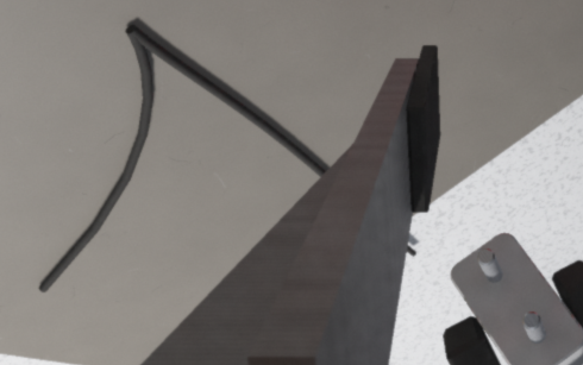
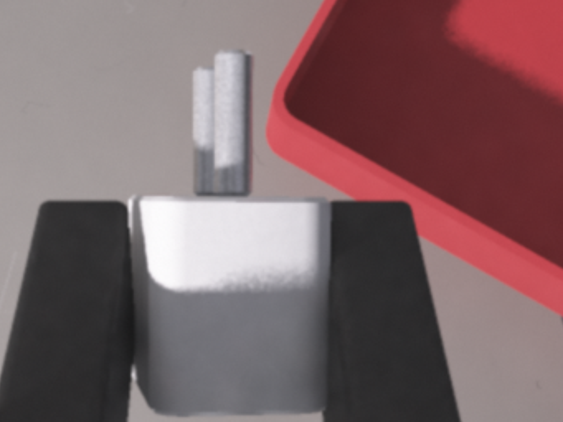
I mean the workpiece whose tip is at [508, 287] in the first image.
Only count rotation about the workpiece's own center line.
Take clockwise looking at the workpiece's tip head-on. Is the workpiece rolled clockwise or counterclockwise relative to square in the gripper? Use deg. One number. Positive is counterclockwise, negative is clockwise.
9

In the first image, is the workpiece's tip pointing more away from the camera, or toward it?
toward

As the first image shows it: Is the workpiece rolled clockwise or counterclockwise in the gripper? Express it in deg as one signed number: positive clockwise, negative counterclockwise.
-9
